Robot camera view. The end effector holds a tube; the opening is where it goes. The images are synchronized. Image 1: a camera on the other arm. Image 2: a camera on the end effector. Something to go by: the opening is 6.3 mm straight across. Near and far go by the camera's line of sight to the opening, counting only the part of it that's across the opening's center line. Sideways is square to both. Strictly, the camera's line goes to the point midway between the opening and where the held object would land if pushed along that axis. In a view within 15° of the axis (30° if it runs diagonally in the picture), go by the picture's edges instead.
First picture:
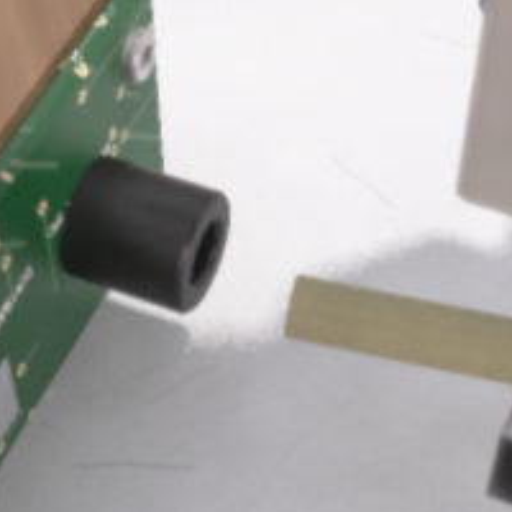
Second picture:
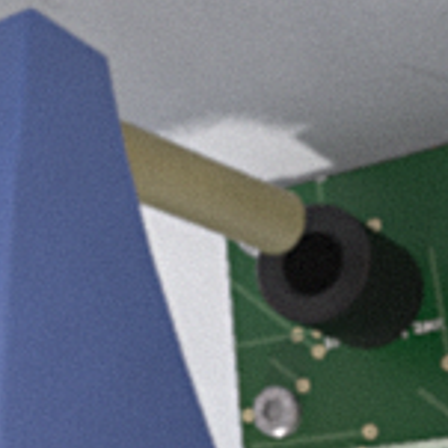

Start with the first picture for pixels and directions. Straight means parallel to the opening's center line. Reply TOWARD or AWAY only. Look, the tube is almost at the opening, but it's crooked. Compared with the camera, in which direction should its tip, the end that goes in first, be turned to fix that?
AWAY
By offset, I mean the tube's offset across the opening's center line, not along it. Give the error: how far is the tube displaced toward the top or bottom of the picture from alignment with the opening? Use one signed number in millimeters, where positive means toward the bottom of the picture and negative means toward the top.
+2.0 mm
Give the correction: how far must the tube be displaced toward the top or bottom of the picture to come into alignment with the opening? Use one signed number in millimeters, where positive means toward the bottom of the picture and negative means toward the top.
-2.0 mm
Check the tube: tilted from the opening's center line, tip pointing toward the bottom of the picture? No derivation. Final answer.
yes
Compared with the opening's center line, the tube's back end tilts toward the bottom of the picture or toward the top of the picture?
up
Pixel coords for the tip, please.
[291, 305]
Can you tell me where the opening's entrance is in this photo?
[206, 254]
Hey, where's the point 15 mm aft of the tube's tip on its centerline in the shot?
[456, 339]
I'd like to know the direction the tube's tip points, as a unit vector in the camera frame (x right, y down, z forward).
[-0.96, -0.21, 0.18]
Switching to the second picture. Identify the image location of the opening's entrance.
[308, 261]
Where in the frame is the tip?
[277, 222]
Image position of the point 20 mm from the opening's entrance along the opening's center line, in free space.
[195, 200]
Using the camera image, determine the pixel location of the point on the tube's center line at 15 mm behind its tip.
[162, 175]
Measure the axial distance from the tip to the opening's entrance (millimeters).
9.3 mm
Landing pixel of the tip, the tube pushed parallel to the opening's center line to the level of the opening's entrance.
[326, 249]
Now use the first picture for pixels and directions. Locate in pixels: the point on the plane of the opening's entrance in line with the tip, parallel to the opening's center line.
[198, 274]
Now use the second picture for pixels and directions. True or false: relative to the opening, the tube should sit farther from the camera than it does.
True
